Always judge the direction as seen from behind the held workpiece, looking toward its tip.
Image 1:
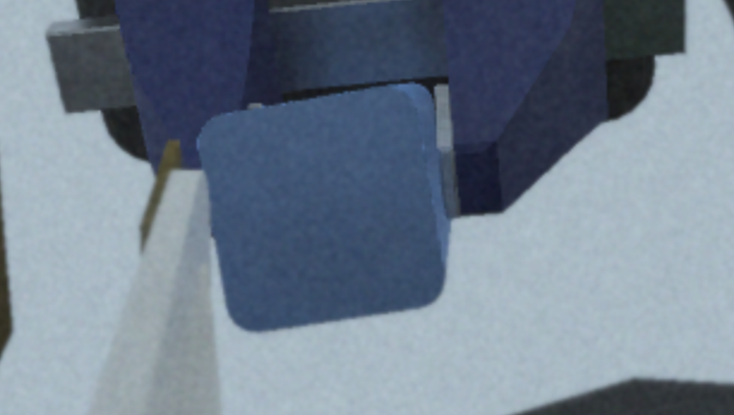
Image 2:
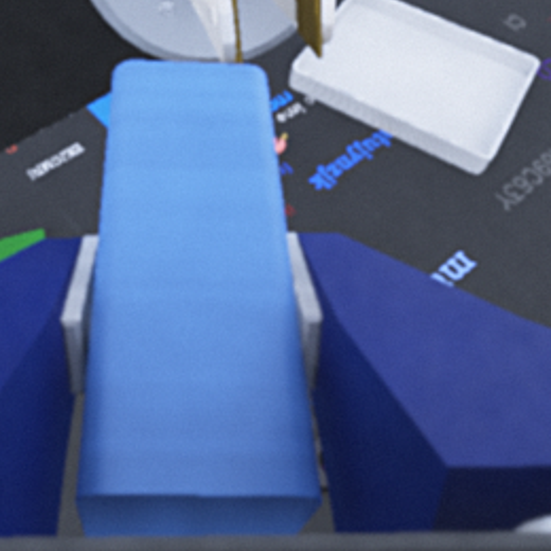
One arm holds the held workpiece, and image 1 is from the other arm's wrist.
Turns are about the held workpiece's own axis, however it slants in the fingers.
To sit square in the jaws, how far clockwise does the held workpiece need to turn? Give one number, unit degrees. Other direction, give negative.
-4.3
